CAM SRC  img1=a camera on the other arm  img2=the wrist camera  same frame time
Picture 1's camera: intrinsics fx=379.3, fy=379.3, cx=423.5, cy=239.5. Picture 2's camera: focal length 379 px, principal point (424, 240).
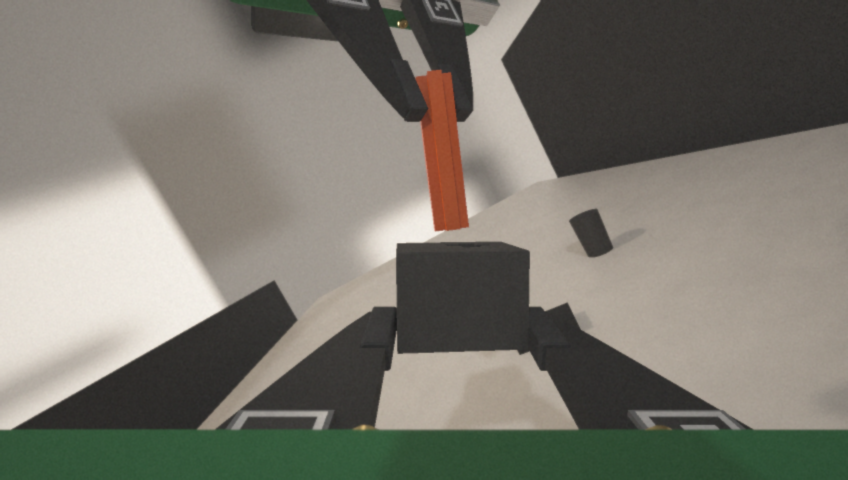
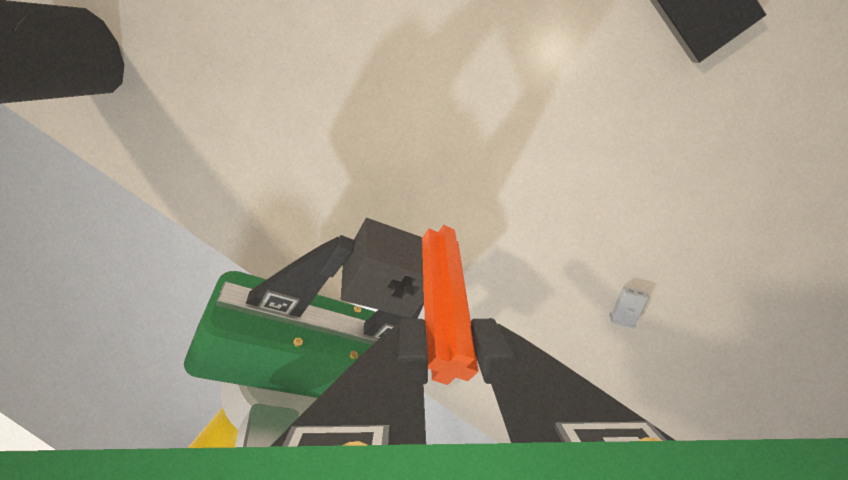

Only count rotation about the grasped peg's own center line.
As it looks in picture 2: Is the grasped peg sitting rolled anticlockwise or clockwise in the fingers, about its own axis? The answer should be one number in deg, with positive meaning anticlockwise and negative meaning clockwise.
-29
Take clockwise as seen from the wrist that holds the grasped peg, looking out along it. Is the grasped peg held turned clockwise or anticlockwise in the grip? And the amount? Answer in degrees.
Clockwise, 29°
